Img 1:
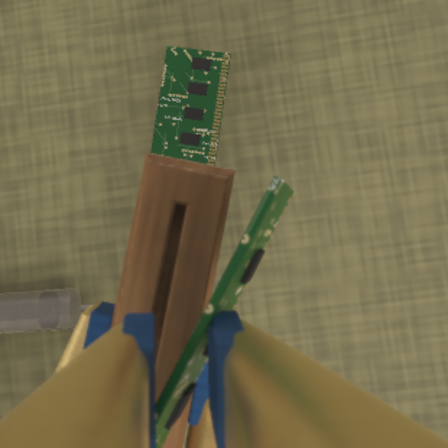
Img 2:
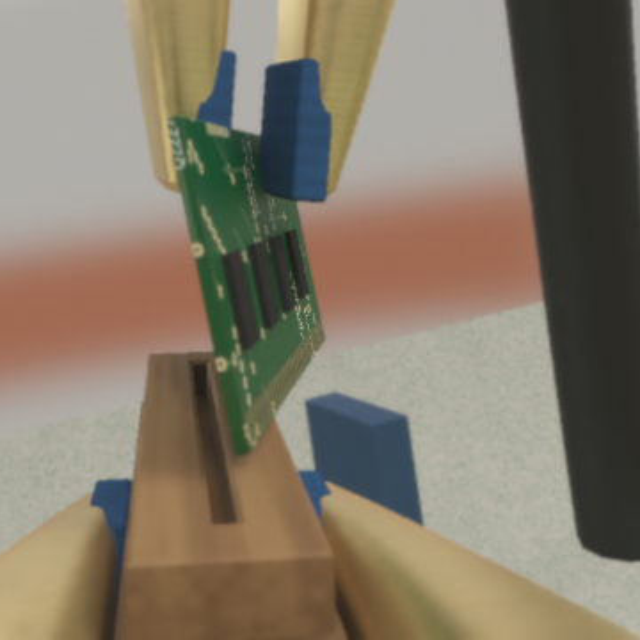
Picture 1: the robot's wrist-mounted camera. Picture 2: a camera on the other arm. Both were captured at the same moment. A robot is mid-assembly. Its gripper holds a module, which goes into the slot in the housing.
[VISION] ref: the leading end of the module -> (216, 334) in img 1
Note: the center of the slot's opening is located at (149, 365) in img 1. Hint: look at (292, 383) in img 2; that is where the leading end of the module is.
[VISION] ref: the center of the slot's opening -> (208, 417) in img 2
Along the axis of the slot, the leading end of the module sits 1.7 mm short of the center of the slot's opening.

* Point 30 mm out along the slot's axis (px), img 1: (133, 419)
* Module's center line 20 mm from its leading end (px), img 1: (199, 349)
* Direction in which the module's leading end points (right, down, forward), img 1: [0.17, 0.20, 0.96]
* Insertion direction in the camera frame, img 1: [0.02, 0.10, 1.00]
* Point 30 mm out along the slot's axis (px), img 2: (202, 185)
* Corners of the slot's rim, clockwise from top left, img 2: (192, 361), (206, 361), (237, 518), (211, 519)
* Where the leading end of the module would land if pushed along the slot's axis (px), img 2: (292, 395)
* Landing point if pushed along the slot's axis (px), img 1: (216, 332)
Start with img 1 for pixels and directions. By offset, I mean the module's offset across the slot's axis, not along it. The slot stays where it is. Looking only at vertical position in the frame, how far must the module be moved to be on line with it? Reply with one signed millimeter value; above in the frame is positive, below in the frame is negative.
-7 mm
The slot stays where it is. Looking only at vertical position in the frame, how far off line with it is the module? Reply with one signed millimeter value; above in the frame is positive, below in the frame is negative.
+7 mm
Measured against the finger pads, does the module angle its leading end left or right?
Right
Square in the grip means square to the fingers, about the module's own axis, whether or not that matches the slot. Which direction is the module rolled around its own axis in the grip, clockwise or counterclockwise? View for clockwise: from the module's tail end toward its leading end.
Clockwise
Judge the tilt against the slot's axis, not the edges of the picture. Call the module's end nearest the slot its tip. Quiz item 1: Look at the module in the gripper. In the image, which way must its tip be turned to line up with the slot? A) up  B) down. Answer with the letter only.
A
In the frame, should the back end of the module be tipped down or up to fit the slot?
down
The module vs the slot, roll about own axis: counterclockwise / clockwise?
Clockwise
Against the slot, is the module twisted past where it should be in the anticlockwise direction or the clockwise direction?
clockwise
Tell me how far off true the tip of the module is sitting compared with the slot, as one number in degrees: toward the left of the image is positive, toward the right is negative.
-9°
